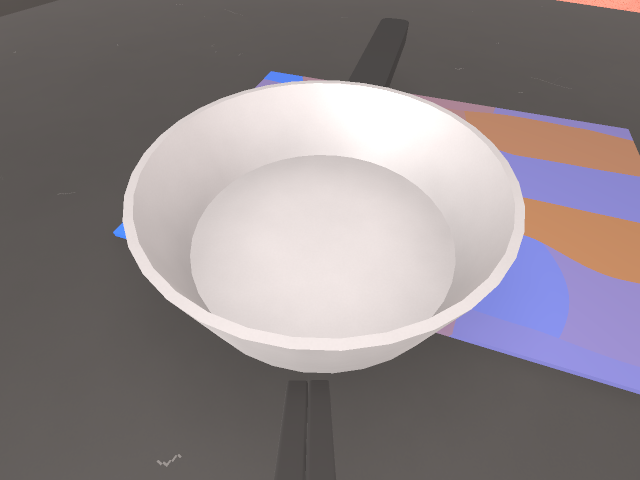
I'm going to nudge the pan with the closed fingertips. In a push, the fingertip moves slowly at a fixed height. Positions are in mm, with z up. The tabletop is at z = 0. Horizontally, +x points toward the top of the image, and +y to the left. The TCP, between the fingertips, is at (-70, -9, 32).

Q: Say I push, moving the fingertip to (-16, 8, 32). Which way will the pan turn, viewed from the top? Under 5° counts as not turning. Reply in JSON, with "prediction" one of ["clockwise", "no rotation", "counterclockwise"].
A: {"prediction": "clockwise"}
